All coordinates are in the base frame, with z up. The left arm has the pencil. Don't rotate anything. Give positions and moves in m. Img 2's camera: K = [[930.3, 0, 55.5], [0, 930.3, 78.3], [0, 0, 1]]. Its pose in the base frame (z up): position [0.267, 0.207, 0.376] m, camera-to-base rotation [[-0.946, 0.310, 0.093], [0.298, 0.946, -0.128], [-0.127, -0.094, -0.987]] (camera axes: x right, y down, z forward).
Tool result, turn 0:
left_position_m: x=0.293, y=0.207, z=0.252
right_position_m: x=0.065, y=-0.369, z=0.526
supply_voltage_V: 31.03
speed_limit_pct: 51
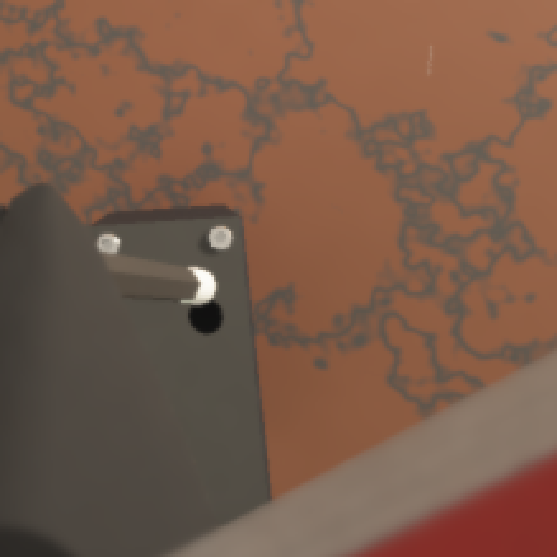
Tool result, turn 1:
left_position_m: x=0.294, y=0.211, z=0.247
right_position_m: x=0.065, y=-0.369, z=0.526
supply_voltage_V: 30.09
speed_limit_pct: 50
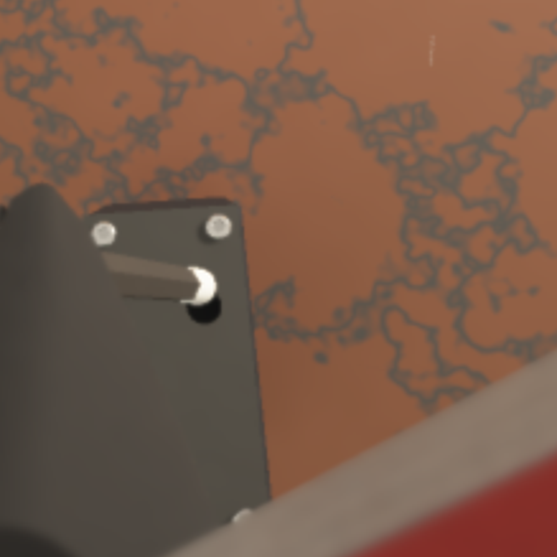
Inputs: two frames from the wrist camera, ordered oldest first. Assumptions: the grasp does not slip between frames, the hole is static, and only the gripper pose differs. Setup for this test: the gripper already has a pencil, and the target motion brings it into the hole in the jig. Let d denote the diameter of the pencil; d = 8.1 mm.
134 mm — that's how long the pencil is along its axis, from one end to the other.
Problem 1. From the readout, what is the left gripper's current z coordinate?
0.247

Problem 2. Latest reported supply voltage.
30.09 V

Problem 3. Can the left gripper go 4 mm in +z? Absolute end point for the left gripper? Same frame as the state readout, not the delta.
x=0.294, y=0.211, z=0.251
